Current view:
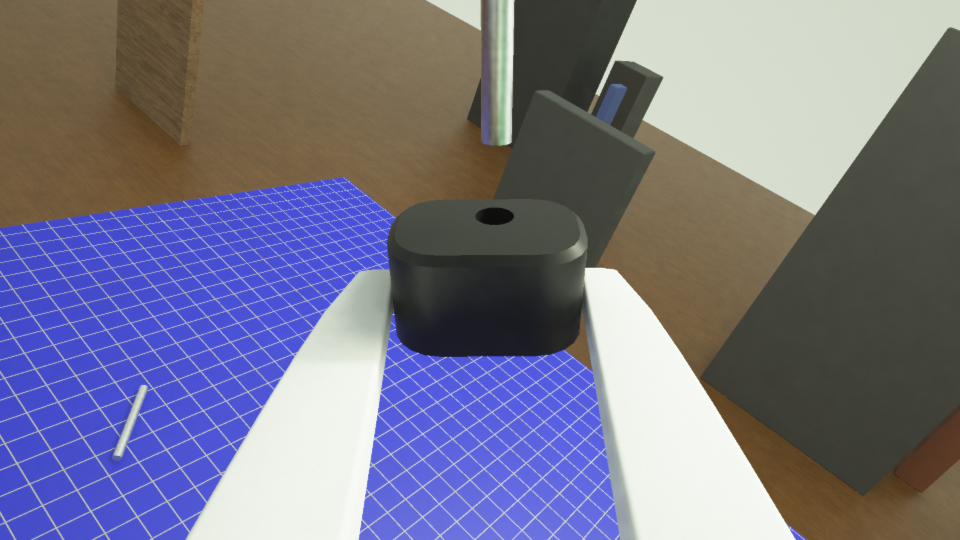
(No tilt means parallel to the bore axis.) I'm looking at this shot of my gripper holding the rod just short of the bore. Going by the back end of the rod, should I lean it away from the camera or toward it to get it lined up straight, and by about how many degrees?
Toward the camera, 5°
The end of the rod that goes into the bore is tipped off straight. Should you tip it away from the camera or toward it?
away
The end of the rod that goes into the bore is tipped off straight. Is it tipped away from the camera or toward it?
toward
